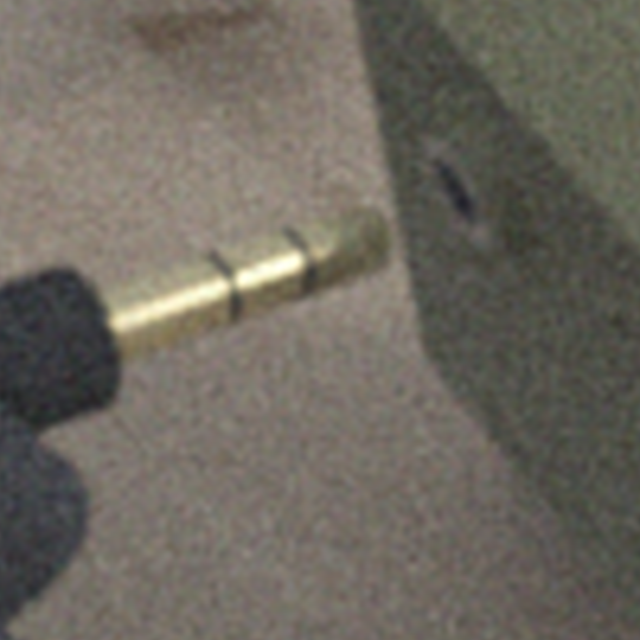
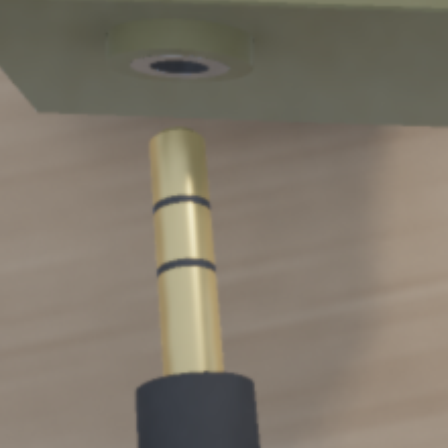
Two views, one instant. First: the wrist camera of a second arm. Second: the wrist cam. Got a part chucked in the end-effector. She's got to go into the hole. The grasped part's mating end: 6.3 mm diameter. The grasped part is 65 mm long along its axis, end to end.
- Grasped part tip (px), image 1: [377, 234]
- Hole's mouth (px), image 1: [456, 192]
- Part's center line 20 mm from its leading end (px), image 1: [184, 301]
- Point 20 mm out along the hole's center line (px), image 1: [256, 297]
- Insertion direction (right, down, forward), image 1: [0.82, -0.44, 0.36]
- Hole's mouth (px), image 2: [179, 66]
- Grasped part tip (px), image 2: [176, 136]
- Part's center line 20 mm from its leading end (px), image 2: [188, 299]
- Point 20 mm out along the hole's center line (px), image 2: [172, 241]
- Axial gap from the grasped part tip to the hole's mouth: 8.0 mm
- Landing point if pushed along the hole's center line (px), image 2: [179, 67]
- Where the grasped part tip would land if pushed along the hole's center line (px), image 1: [456, 193]
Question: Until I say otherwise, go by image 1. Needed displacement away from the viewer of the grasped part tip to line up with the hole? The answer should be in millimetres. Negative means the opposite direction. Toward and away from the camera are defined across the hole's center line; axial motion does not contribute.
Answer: -0.1
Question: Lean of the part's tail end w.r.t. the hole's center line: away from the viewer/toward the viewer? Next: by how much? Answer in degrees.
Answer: 20° toward
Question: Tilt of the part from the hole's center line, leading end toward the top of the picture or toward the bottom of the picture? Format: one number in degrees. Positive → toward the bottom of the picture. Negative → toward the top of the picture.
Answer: 7
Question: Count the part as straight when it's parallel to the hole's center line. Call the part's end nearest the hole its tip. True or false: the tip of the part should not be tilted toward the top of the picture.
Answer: False
